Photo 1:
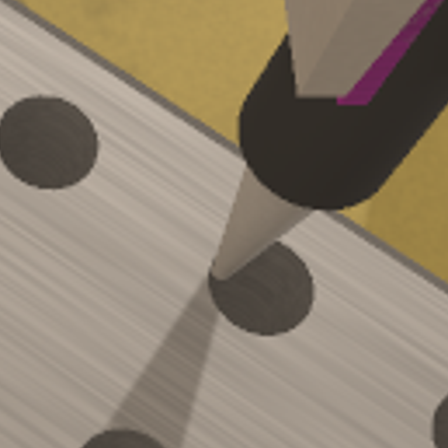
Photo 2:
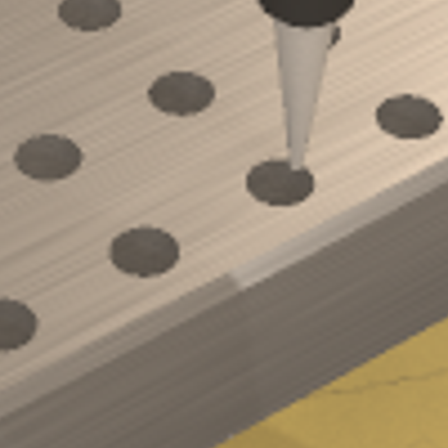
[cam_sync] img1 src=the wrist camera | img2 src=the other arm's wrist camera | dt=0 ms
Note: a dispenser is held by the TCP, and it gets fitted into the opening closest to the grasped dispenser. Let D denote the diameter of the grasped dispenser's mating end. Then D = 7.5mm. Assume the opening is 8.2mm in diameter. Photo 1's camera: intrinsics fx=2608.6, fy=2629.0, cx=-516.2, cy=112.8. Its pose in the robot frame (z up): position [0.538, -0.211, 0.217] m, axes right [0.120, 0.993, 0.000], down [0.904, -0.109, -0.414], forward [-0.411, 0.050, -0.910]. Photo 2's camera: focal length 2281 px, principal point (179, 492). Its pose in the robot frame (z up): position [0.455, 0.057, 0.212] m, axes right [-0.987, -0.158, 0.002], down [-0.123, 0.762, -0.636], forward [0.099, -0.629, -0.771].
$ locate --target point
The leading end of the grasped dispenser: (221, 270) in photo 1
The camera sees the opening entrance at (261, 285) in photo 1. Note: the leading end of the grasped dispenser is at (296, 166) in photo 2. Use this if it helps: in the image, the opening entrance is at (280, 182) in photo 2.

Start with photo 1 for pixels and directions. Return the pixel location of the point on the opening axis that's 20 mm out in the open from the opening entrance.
(337, 184)
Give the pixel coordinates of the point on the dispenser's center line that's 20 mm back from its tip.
(294, 168)
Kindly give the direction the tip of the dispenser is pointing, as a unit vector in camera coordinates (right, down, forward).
[0.00, 0.41, 0.91]
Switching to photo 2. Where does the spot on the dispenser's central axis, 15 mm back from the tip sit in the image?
(301, 68)
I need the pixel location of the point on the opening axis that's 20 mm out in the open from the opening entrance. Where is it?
(286, 49)
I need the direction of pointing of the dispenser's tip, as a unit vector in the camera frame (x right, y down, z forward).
[0.00, 0.63, 0.77]
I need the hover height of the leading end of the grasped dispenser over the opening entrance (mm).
0.2
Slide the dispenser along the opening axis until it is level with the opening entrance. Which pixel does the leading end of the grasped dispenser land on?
(296, 167)
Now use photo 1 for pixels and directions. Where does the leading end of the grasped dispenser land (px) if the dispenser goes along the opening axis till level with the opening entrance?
(220, 271)
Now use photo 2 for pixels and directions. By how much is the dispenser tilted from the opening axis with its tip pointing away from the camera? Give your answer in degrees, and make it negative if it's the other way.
0
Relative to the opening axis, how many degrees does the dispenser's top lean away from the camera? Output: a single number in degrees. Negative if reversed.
0
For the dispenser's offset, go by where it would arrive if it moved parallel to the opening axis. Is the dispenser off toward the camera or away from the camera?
away from the camera
